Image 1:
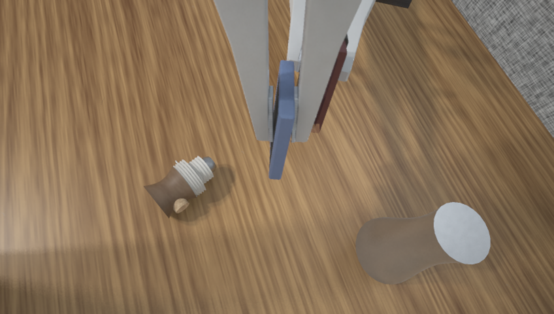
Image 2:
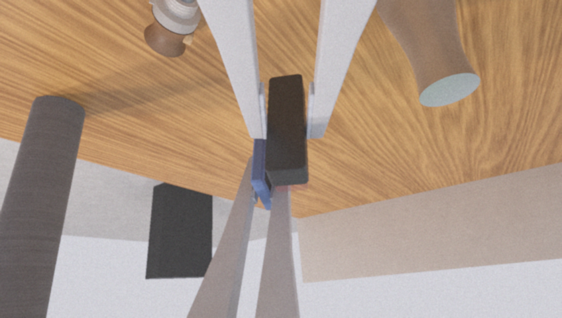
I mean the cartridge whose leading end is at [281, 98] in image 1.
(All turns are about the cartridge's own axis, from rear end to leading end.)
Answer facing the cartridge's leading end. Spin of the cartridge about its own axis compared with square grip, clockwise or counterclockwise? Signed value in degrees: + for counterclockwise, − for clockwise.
6
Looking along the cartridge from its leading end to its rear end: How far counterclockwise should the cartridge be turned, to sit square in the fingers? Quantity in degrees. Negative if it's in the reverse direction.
-6
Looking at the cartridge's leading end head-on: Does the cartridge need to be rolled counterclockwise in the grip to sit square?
No
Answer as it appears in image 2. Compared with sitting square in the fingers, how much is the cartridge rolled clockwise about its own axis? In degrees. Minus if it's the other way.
-6
